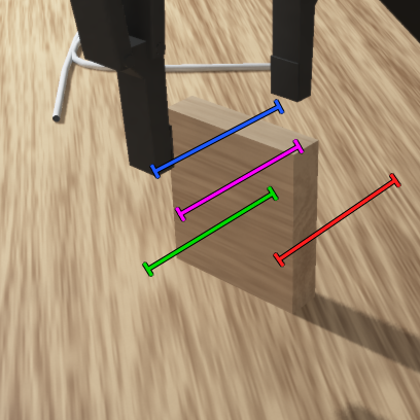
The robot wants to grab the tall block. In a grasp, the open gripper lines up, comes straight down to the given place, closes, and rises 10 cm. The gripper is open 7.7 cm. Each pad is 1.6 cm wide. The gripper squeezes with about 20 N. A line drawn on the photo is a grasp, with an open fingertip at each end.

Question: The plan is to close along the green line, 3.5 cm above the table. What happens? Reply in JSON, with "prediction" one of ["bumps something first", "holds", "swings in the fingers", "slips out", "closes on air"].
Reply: {"prediction": "holds"}
